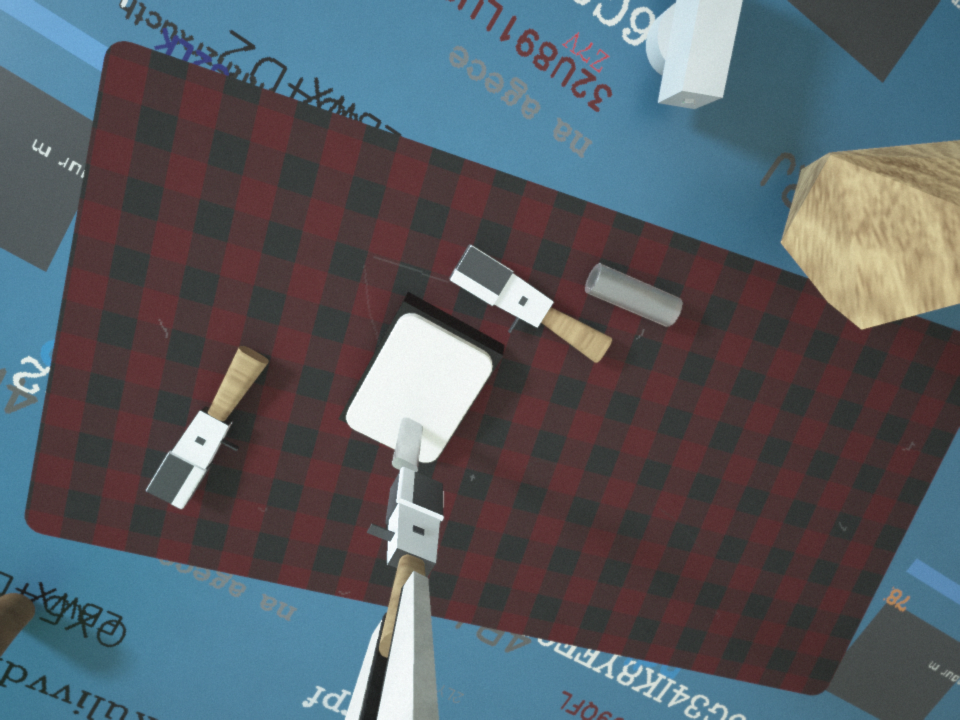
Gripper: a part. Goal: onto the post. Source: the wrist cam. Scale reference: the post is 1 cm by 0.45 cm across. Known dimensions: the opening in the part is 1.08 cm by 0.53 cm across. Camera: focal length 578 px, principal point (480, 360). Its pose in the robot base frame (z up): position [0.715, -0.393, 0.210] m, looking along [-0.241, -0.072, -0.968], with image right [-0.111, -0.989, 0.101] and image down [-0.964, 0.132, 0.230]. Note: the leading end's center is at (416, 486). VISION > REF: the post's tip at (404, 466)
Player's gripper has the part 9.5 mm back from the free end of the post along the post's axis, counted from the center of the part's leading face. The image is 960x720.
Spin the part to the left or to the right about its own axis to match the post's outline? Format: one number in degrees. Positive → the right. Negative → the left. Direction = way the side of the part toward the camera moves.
2
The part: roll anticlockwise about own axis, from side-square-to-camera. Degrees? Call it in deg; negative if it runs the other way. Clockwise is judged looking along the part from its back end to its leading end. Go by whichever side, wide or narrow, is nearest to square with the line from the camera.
-23
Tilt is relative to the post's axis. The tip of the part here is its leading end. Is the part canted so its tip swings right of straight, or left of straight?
Left
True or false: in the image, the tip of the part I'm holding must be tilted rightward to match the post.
True
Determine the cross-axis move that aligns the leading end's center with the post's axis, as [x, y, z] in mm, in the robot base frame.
[3.0, 4.5, 0.0]
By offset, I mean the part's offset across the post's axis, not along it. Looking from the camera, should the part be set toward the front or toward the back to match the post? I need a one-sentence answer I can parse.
It should be set toward the front.
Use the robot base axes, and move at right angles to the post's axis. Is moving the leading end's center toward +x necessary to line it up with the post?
Yes
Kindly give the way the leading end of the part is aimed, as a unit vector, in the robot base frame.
[0.10, -0.05, -0.99]
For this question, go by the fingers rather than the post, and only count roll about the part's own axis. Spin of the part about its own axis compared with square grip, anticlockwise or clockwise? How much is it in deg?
2 degrees anticlockwise
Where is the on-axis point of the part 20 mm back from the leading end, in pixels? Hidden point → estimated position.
(414, 520)
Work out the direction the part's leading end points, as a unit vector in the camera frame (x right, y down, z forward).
[-0.07, -0.33, 0.94]
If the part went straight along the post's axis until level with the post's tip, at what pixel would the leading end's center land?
(418, 472)
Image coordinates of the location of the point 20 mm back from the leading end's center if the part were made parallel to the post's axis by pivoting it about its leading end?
(412, 520)
